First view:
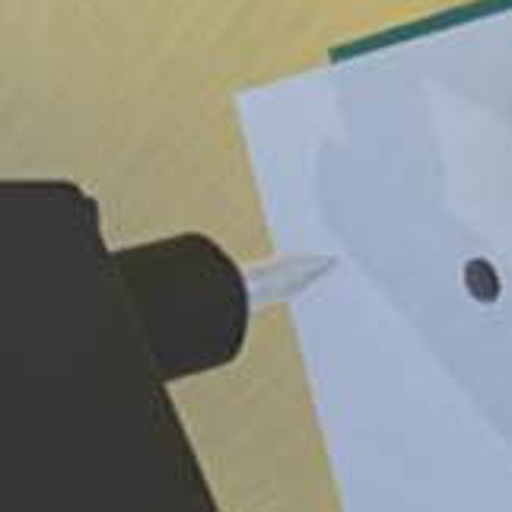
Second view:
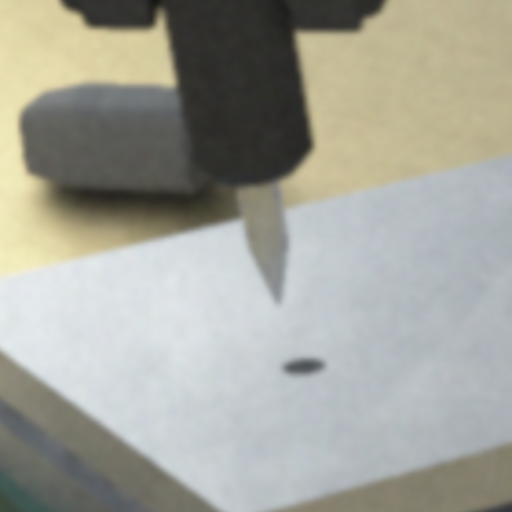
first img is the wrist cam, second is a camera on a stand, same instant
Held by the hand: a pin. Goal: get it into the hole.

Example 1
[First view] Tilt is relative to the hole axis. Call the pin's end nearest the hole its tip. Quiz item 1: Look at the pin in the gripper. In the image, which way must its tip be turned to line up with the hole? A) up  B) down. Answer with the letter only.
A
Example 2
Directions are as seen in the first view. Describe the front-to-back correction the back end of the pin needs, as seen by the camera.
Leaning away from the camera
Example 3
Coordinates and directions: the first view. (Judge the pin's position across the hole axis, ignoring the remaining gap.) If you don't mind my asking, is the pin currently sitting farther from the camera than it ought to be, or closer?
farther
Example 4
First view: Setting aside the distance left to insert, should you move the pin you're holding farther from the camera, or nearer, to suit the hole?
Nearer
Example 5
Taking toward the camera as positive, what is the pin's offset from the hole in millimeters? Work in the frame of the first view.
-5.9 mm
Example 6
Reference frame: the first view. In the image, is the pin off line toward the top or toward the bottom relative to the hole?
Toward the top
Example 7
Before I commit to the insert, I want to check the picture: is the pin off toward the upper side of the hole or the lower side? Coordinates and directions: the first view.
It's off toward the upper side in the picture.
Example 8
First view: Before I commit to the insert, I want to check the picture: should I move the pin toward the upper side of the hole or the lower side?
Move it toward the lower side in the picture.
